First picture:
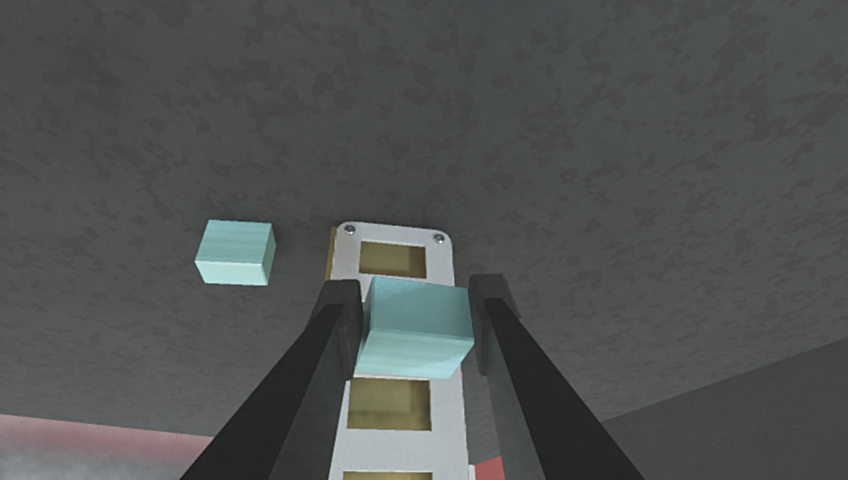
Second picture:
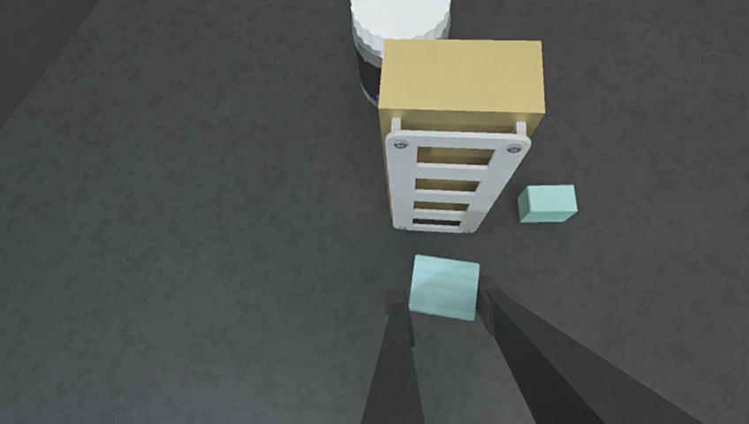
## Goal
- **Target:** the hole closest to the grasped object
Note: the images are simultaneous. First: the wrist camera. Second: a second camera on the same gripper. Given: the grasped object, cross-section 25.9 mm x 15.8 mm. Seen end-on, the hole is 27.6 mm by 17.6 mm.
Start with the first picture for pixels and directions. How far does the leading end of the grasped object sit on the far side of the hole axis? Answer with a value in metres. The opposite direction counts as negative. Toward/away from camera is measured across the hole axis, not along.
0.0039
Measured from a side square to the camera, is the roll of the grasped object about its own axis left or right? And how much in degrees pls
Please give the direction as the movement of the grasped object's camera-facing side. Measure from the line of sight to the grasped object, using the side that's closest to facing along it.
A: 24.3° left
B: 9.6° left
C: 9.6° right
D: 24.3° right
D
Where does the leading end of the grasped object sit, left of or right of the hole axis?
left
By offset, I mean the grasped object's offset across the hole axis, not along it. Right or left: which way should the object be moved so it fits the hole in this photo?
right
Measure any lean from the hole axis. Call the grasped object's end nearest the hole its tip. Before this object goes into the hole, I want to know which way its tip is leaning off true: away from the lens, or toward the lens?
Toward the lens
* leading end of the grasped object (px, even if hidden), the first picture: (402, 349)
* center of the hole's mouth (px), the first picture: (390, 402)
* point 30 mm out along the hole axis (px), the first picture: (404, 367)
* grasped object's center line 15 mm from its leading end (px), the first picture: (415, 322)
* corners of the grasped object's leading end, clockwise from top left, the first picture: (360, 322), (442, 331), (445, 377), (357, 370)
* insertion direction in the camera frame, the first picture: [-0.19, 0.60, 0.78]
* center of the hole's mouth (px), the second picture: (446, 187)
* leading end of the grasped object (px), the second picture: (445, 261)
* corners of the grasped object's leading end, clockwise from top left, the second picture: (417, 254), (477, 263), (472, 267), (416, 259)
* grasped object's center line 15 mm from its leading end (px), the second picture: (441, 296)
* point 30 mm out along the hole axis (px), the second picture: (444, 254)
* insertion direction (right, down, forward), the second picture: [0.08, -0.95, 0.30]
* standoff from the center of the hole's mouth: 0.0321 m
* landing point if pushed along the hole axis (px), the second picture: (447, 190)
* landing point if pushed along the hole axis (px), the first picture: (388, 388)
